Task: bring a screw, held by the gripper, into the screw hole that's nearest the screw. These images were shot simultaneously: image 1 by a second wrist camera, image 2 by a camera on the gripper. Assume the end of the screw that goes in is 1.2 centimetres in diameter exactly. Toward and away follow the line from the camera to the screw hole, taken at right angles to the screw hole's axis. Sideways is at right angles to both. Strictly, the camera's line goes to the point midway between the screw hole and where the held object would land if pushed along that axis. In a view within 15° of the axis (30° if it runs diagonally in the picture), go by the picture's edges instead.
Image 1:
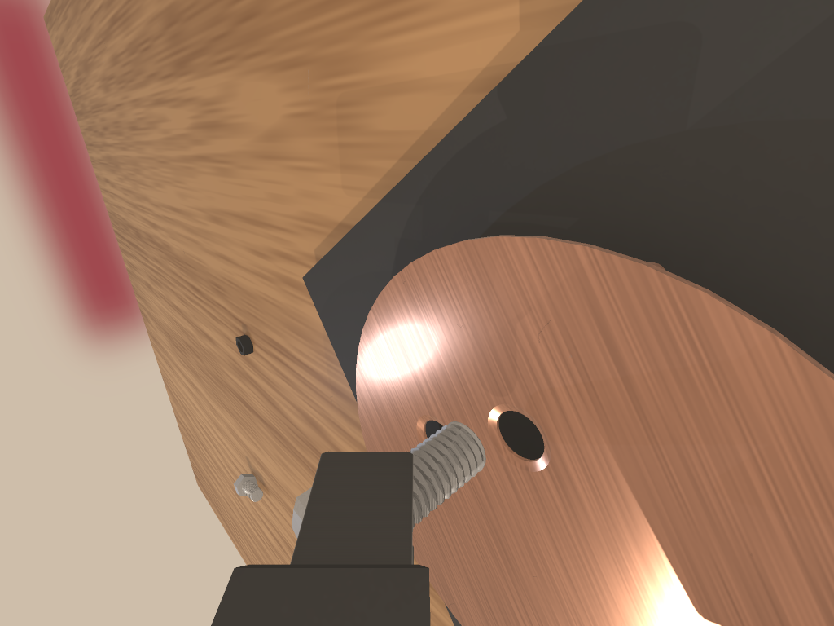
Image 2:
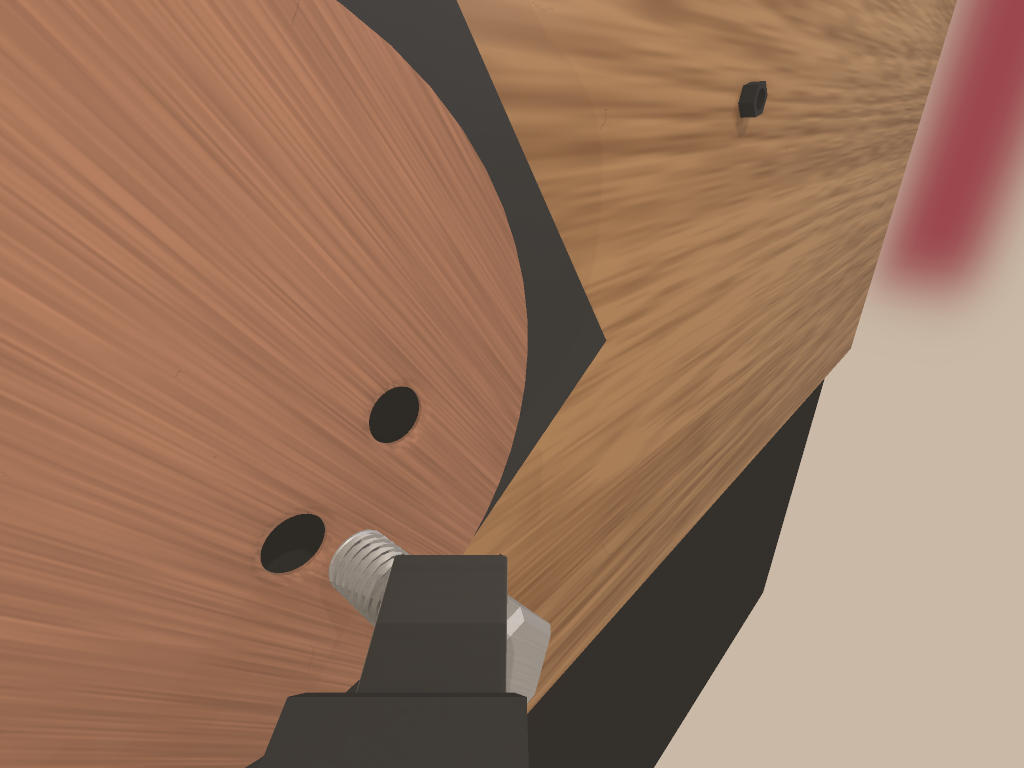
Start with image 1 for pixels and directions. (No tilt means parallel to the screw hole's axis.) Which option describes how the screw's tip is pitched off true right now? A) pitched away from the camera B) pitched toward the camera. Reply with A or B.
B
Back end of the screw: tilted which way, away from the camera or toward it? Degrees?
Away from the camera, 3°
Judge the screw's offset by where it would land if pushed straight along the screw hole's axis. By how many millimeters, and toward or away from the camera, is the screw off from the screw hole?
2.8 mm away from the camera.
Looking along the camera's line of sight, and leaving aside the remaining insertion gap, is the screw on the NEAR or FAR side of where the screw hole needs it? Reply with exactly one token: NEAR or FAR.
FAR
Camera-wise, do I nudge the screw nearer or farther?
nearer
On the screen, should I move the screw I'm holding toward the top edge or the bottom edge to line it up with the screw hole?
bottom
